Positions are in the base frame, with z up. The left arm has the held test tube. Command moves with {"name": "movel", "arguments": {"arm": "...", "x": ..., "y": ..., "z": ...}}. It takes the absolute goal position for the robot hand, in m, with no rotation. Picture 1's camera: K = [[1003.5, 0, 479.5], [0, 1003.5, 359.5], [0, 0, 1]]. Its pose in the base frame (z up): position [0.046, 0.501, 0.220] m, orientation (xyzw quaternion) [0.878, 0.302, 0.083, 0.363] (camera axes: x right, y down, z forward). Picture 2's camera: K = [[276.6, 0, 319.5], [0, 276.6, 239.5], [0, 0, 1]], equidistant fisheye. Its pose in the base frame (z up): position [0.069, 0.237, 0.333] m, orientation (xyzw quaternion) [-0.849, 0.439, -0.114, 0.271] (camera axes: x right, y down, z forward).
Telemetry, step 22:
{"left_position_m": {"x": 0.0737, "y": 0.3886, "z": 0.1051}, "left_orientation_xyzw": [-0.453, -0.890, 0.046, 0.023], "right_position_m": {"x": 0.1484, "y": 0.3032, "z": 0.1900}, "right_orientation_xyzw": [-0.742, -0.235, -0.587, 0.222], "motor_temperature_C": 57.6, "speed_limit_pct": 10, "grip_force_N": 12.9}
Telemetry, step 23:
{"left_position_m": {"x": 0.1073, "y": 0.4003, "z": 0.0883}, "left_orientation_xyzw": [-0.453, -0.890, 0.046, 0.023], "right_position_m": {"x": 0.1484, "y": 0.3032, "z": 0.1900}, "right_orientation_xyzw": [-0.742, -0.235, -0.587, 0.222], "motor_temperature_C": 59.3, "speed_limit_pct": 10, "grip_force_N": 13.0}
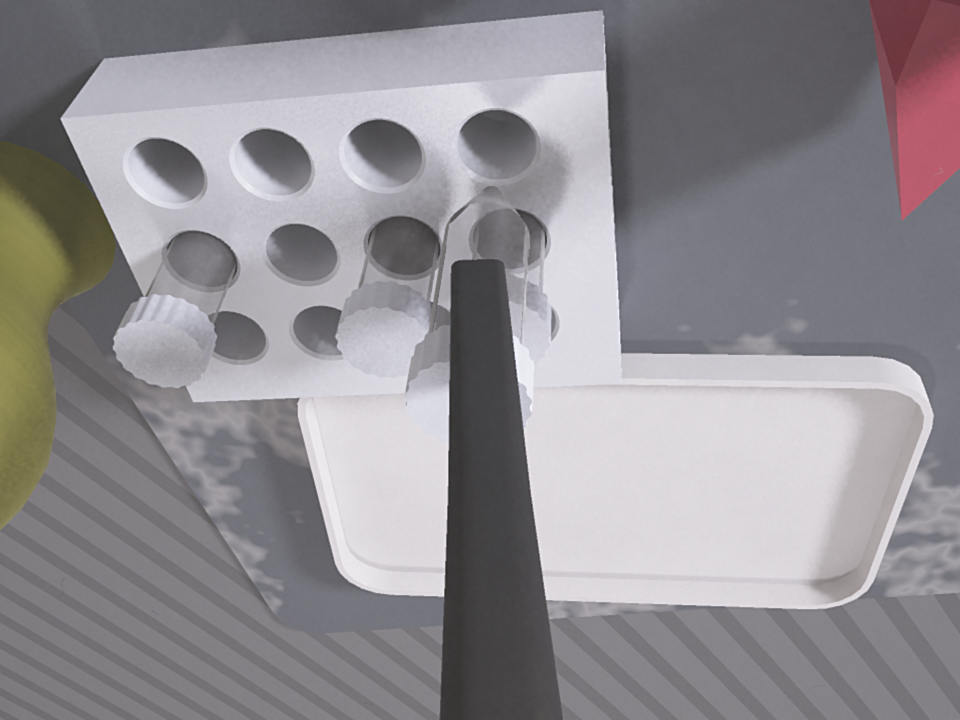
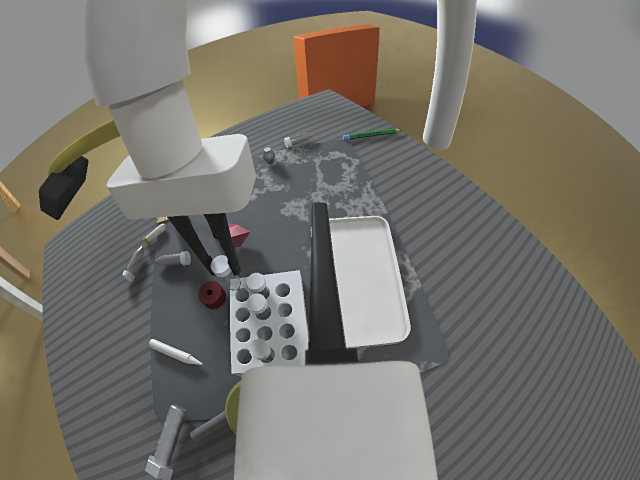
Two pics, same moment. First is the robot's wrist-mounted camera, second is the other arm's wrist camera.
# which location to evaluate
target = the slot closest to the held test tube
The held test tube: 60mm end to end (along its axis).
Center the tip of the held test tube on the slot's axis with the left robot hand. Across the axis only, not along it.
{"name": "movel", "arguments": {"arm": "left", "x": 0.1073, "y": 0.4001, "z": 0.0883}}
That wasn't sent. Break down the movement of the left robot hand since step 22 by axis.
{"x": 0.0336, "y": 0.0117, "z": -0.0168}
